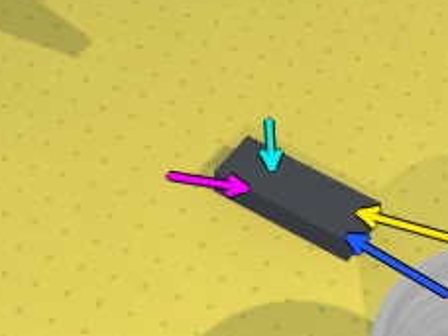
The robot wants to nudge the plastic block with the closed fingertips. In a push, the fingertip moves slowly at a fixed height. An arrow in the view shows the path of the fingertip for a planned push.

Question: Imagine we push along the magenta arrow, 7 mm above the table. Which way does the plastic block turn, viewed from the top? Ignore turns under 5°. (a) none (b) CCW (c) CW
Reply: a
